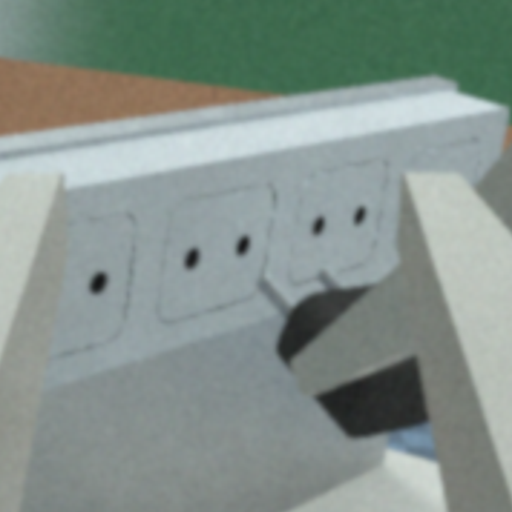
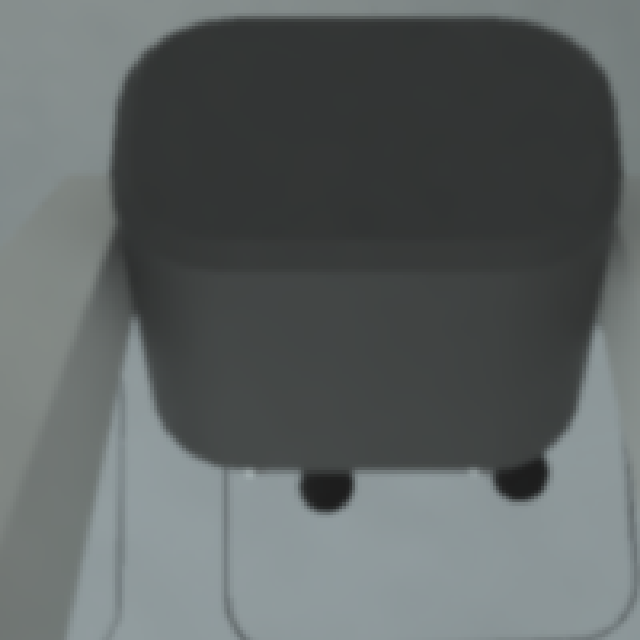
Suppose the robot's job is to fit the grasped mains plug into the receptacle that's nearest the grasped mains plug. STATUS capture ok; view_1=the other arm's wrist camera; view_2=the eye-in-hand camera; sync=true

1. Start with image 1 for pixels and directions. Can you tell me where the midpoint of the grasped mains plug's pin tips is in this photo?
(293, 275)

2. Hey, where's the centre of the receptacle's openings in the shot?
(218, 252)

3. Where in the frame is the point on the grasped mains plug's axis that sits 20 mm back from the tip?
(343, 329)

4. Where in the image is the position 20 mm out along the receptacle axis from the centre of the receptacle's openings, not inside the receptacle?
(281, 278)

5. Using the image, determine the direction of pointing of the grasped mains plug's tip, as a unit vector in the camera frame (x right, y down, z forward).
[-0.54, -0.60, 0.60]

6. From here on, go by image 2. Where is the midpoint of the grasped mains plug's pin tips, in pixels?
(366, 454)

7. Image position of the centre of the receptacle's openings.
(422, 478)

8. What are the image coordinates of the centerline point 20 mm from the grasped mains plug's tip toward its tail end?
(366, 329)

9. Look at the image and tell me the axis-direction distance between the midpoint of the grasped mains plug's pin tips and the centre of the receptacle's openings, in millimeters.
23

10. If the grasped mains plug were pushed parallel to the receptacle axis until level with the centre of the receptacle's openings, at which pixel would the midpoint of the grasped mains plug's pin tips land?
(410, 494)

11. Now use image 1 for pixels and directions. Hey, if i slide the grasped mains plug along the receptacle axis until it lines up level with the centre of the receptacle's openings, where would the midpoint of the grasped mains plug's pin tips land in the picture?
(222, 245)

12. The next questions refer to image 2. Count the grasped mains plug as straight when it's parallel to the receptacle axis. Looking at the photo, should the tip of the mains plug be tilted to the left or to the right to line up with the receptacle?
To the right.

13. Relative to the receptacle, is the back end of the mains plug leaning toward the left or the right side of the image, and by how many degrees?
Toward the right side, 10 degrees

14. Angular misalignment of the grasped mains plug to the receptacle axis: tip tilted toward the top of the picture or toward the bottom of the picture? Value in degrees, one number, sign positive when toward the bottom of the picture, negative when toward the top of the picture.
18

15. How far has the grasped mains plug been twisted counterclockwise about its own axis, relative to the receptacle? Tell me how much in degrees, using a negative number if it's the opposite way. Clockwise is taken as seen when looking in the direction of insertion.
0

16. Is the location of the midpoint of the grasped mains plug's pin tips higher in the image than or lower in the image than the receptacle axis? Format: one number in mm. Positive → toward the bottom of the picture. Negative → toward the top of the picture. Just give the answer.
2

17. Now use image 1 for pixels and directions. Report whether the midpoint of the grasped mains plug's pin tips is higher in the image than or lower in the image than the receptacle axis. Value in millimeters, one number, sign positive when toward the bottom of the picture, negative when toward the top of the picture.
-2

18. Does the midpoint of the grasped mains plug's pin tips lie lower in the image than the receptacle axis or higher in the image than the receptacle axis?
Higher
